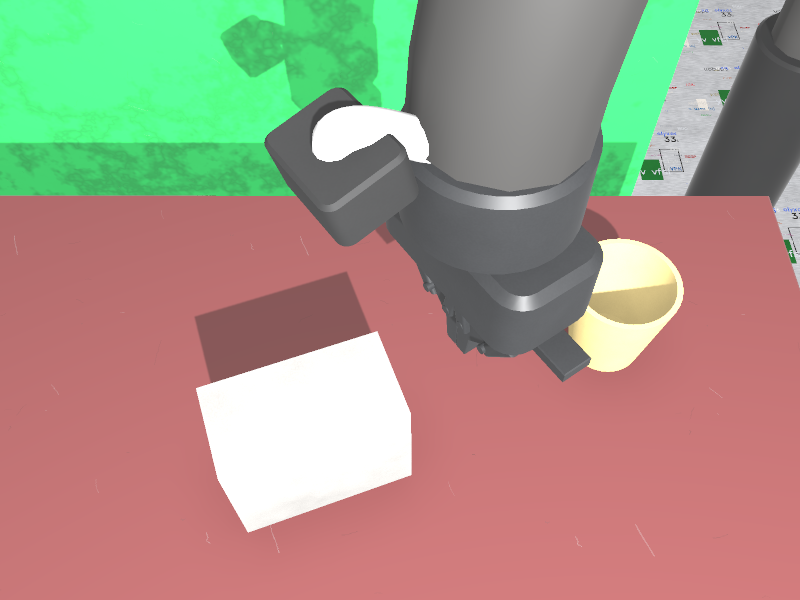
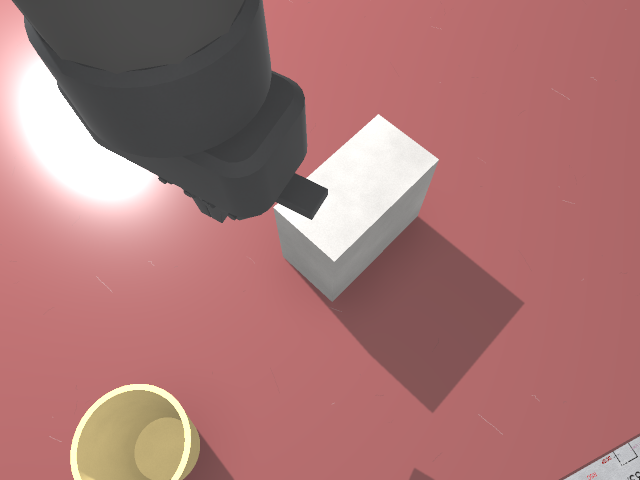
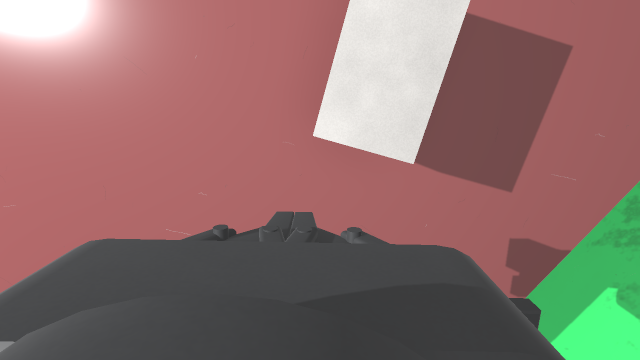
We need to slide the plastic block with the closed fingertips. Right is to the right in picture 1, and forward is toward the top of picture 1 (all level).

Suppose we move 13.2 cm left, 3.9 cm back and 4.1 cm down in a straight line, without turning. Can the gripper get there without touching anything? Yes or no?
Yes
